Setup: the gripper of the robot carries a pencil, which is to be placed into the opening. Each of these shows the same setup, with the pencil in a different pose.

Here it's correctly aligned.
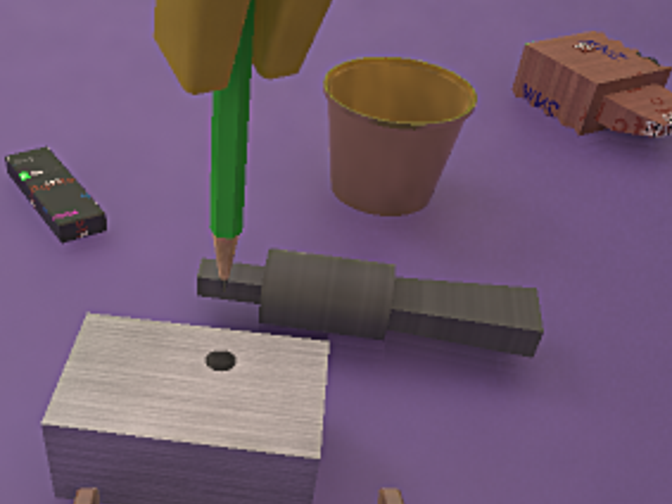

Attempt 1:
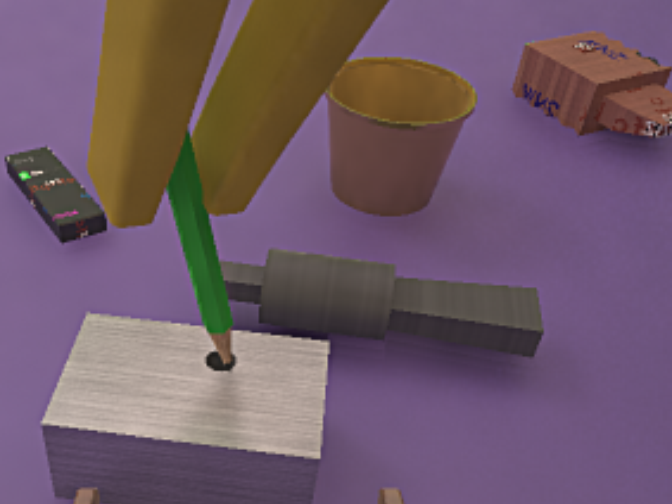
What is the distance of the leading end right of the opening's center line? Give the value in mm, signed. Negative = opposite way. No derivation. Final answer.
2.3
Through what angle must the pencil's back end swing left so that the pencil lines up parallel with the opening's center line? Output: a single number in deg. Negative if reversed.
-11
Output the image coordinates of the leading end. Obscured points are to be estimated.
(230, 370)
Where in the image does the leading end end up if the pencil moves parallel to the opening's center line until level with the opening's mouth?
(230, 371)
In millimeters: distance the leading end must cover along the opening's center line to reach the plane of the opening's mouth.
0.2 mm

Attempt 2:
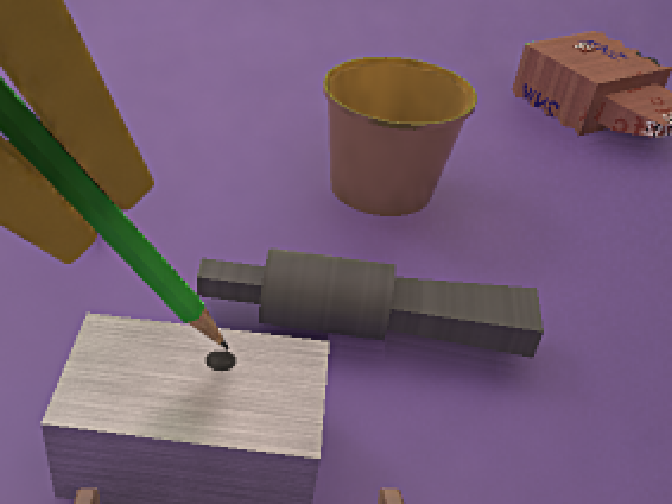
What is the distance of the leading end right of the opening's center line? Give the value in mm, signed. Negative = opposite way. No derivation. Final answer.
1.6
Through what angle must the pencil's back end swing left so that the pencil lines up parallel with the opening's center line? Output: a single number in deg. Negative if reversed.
-31
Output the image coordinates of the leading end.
(227, 348)
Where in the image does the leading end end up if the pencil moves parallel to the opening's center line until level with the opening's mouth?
(227, 358)
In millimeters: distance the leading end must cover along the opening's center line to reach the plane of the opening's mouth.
3.2 mm

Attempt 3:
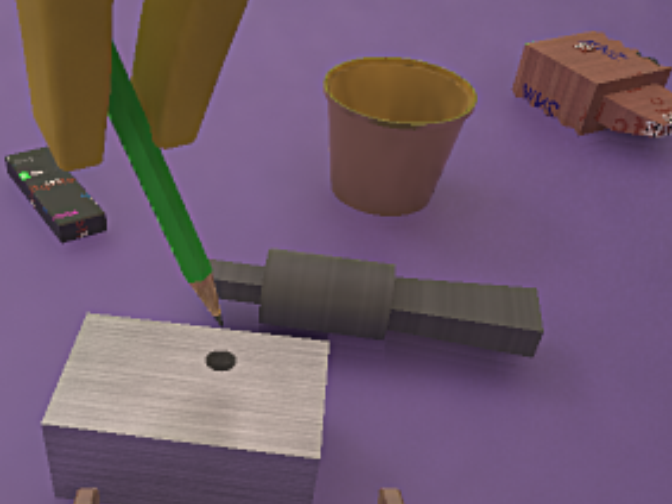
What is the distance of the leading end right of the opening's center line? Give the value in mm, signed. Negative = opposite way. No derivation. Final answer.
0.0
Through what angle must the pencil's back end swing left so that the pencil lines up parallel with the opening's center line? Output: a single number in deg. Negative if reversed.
-21
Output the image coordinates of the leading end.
(222, 325)
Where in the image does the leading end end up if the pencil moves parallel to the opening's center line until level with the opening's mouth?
(220, 360)
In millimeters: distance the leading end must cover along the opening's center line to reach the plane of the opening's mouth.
11.2 mm

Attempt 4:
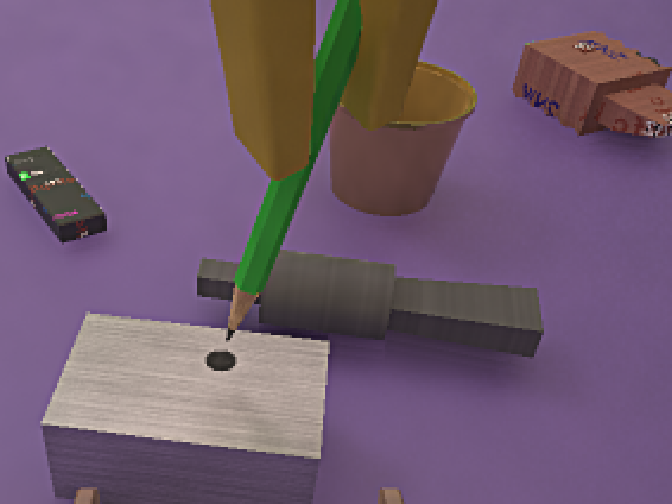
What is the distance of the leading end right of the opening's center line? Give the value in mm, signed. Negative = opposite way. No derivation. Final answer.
1.3
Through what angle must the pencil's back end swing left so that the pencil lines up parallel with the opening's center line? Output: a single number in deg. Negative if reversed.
15
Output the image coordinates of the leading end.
(227, 340)
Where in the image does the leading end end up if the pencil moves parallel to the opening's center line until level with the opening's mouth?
(226, 367)
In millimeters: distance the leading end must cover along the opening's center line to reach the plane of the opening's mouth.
8.7 mm

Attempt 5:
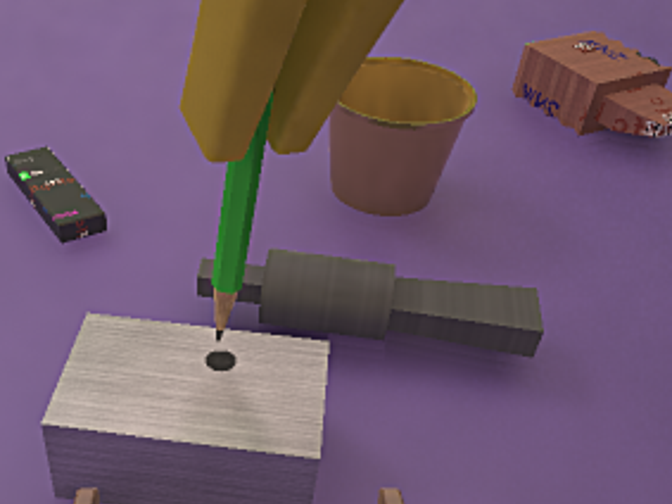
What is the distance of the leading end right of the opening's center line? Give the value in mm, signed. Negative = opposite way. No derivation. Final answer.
-0.9
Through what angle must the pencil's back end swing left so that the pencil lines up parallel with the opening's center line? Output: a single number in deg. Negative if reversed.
5
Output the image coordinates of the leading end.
(218, 341)
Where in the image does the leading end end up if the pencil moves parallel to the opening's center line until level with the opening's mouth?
(217, 357)
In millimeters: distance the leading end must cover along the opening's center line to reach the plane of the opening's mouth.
5.0 mm

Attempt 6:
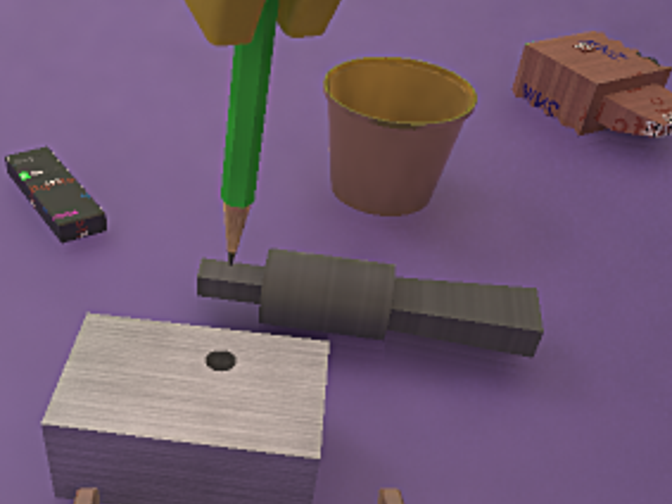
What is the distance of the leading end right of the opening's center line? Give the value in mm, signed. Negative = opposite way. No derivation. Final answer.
1.3
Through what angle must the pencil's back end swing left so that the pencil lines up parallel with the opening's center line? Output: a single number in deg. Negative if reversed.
3
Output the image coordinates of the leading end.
(230, 265)
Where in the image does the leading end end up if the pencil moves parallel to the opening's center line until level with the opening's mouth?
(226, 361)
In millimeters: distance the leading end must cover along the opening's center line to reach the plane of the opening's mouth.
28.8 mm

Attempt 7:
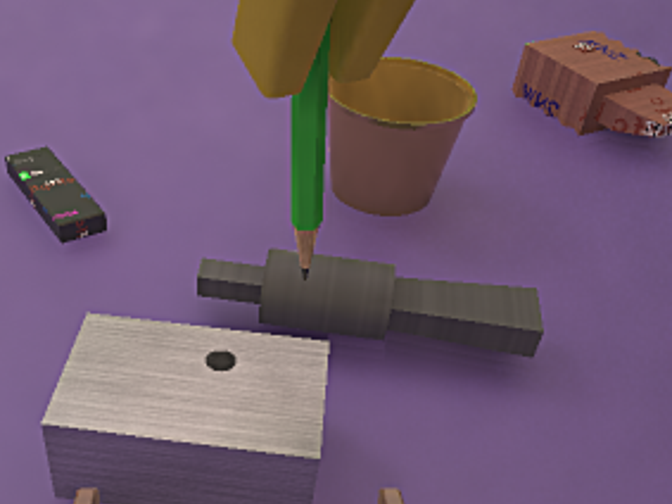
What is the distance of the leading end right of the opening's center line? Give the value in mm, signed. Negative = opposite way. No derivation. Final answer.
18.8
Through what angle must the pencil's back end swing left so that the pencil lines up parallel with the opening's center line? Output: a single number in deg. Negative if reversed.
-5
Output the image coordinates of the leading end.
(304, 279)
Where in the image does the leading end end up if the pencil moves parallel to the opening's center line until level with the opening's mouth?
(297, 337)
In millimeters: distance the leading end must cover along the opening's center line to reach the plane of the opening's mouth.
18.4 mm
